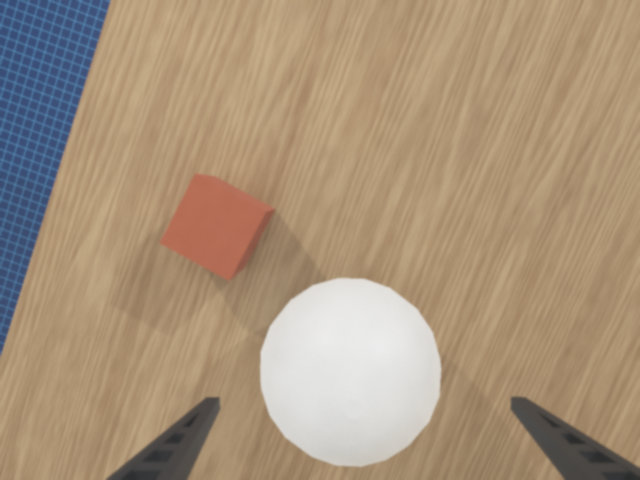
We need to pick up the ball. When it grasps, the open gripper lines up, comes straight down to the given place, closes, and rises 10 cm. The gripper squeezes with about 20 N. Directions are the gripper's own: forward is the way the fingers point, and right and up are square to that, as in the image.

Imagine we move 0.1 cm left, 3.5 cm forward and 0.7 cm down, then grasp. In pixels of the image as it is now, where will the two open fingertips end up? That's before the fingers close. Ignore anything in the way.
[239, 378] and [471, 378]

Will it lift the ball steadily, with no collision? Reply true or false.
true

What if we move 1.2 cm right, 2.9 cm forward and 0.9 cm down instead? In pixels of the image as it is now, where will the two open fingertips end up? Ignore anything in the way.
[270, 391] and [512, 391]

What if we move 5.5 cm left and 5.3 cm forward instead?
[122, 347] and [332, 347]
